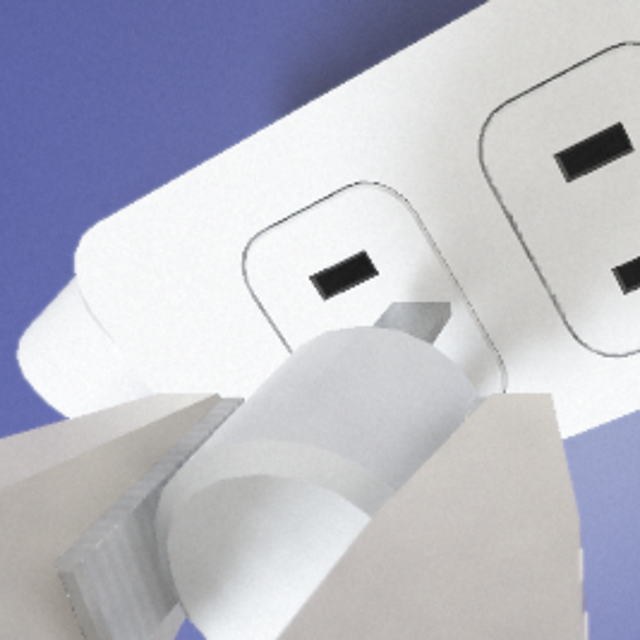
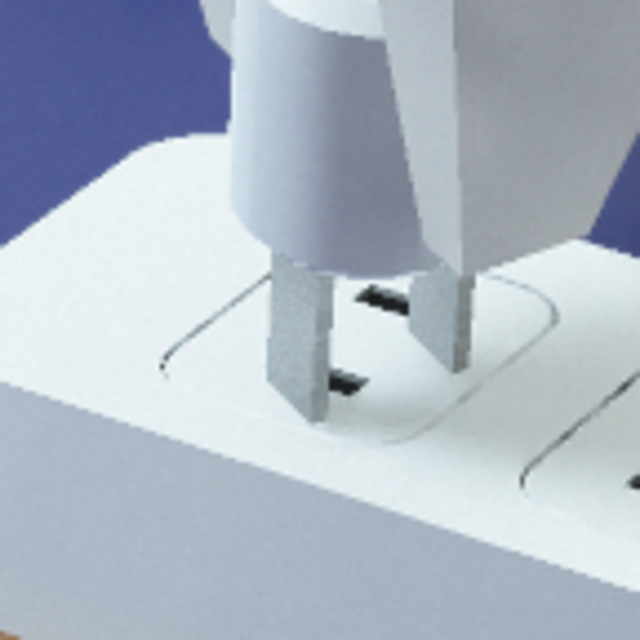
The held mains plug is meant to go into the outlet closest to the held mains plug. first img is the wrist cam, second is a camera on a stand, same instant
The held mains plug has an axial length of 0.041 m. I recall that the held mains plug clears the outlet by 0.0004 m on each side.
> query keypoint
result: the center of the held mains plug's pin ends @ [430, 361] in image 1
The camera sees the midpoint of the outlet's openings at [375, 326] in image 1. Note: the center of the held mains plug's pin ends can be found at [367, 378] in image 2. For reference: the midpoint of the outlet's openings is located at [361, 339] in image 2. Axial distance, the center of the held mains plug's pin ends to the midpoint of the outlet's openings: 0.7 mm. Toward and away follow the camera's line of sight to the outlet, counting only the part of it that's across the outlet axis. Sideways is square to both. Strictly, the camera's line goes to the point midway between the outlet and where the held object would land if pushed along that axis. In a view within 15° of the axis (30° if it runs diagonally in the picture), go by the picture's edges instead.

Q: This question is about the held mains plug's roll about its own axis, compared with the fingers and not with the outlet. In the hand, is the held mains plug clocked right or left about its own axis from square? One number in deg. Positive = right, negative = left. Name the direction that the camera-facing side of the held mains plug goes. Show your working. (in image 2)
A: Across its leading end, its midline runs from [287, 406] to [445, 350]
Square in the fingers, that would run from [287, 406] to [445, 350]
So it's rolled about 0°
Answer: 0
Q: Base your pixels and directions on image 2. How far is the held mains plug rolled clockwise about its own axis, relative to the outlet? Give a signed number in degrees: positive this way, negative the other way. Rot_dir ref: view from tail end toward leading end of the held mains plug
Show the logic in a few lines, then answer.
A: Across its leading end, its midline runs from [287, 406] to [445, 350]
Matched to the outlet, that would run from [317, 425] to [416, 331]
So it's rolled about 26° clockwise
Answer: +26
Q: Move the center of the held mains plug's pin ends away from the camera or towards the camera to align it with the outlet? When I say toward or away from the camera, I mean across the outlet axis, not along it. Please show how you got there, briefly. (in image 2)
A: Image 2: leading end at [367, 378], outlet at [361, 339]
Image 1: leading end at [430, 361], outlet at [375, 326]
Let g be the gap along the axis, d the offset away from image 2's camera, and s the offset to the right in image 2
s ≈ 0.5 mm
In image 2 it looks -2.9 mm out along the axis: 0.87 g + 0.5 d = -2.9
In image 1 it looks 6.5 mm across the axis (down is positive): -0.93 d - 0.36 s = 6.5
Solving: g = 0.8 mm, d = -7.2 mm
Answer: Away
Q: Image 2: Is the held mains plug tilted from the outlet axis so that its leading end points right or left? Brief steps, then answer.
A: Leading end at [367, 378]
20 mm back along its center line: [379, 163]
If it were straight, that would be at [371, 144]
The difference has a component of 8.8 px right
At about 13.51 px/mm, that's 8.8 / 13.51 = 0.7 mm
Its tail end leans asin(0.7 / 20) = 2° that way, so its leading end points left
Answer: Left
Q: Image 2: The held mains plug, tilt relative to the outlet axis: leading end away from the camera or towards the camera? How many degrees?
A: 7 deg away
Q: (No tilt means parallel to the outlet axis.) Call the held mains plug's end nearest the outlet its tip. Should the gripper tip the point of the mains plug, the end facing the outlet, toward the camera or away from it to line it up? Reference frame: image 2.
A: Toward the camera
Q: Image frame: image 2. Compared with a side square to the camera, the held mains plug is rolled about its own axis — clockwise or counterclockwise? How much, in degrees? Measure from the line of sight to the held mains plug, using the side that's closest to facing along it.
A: 35 deg counterclockwise
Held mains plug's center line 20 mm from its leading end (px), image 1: [375, 448]
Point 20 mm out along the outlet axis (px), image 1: [280, 398]
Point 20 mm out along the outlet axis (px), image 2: [365, 107]
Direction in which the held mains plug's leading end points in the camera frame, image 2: [-0.07, 0.77, 0.64]
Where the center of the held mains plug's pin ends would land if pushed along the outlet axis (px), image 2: [367, 386]
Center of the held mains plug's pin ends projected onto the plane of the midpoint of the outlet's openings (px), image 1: [433, 358]
